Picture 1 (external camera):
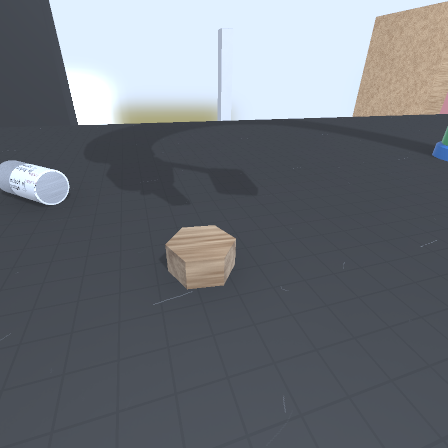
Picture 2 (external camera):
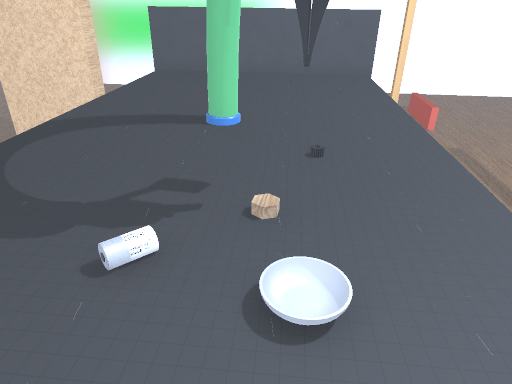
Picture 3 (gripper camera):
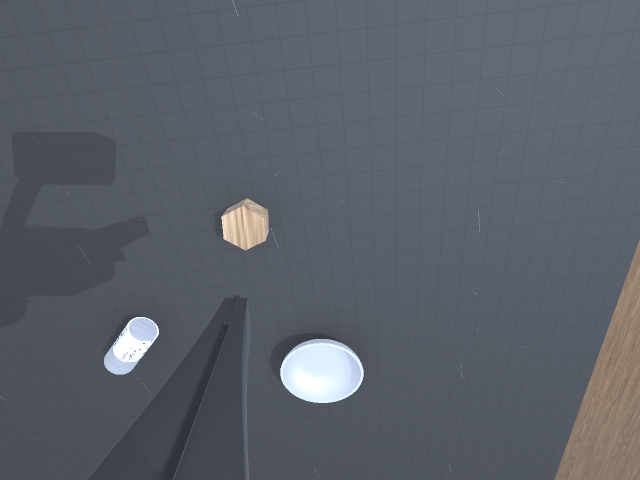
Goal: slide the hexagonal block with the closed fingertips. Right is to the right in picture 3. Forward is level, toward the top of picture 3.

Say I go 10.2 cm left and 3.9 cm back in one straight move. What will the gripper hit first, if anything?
Nothing
